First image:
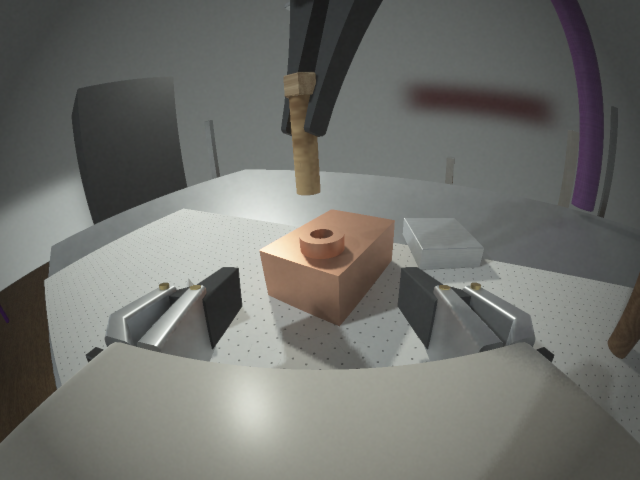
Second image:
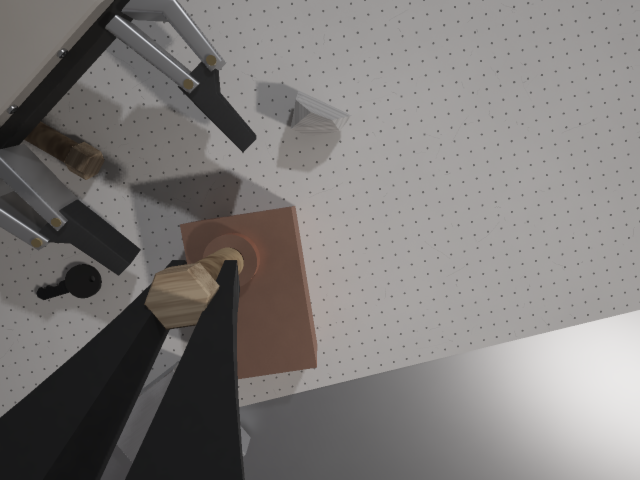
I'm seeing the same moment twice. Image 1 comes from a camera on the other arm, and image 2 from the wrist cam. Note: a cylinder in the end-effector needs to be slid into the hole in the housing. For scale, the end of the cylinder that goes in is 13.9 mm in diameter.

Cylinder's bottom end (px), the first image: [308, 192]
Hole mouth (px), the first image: [321, 233]
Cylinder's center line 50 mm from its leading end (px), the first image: [302, 105]
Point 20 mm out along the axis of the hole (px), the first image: [319, 202]
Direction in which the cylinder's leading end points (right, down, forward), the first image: [0.06, 0.90, 0.43]
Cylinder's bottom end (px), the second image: [227, 263]
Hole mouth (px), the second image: [229, 261]
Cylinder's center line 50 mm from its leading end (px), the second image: [194, 287]
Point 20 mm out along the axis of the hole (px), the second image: [220, 268]
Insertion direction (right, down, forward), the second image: [0.00, -0.10, 0.99]
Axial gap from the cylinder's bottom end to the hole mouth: 26.4 mm
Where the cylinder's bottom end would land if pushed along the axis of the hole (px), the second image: [239, 254]
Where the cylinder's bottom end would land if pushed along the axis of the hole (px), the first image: [311, 233]
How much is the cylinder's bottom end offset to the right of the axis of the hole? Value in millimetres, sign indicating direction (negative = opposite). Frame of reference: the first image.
-5.9
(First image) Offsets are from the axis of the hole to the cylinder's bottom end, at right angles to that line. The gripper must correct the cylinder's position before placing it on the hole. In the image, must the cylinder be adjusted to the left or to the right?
To the right
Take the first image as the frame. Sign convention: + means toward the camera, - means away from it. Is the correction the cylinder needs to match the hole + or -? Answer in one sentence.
The correction is +.
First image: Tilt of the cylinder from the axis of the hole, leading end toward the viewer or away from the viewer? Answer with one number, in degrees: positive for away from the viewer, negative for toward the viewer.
0
